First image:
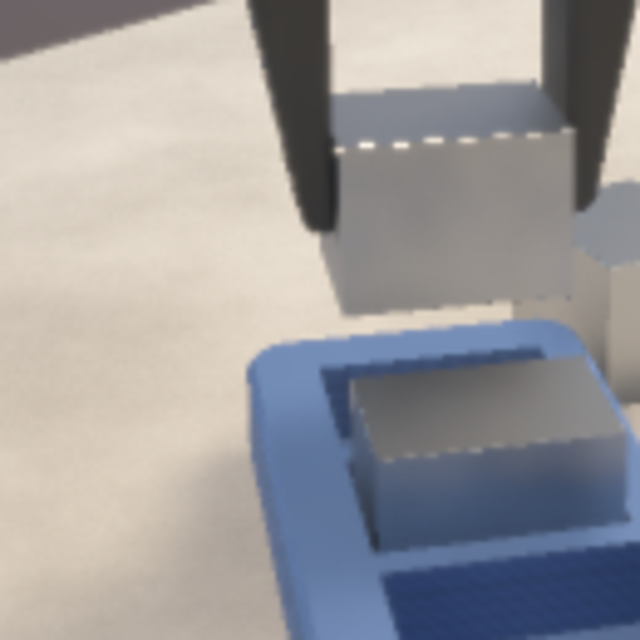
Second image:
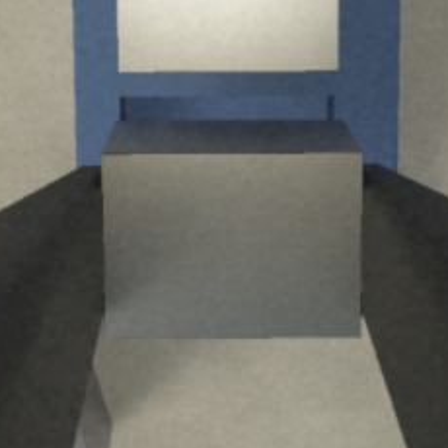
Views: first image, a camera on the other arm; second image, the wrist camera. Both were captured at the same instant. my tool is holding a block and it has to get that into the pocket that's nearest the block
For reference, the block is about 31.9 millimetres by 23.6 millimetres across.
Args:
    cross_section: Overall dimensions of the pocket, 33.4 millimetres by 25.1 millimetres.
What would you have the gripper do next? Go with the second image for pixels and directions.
It's lined up and straight, so slide it straight in.
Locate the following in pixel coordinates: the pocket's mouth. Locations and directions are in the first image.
x=445, y=393
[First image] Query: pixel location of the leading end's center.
x=444, y=274
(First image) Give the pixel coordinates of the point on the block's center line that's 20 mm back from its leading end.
x=442, y=141
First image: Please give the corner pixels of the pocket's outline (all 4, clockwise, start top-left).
x=318, y=368, x=539, y=346, x=578, y=419, x=341, y=445
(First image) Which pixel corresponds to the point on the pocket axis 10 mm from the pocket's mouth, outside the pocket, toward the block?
x=444, y=329
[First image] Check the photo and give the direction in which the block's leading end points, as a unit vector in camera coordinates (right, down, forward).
[-0.02, 0.96, 0.29]
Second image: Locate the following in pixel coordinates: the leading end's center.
x=229, y=201
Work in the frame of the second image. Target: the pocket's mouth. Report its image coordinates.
x=227, y=175
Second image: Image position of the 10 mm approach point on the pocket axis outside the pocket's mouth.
x=228, y=189
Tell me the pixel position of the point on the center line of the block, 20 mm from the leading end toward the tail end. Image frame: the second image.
x=231, y=237
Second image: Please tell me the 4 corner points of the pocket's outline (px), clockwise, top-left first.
x=119, y=96, x=334, y=95, x=333, y=252, x=122, y=253
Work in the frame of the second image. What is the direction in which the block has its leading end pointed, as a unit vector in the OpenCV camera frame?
[0.01, -0.15, 0.99]
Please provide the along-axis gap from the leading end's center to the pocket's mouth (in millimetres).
18.5 mm
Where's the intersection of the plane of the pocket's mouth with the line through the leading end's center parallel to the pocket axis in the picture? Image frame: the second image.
x=227, y=174
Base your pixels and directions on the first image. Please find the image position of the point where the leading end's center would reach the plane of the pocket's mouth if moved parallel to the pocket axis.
x=445, y=393
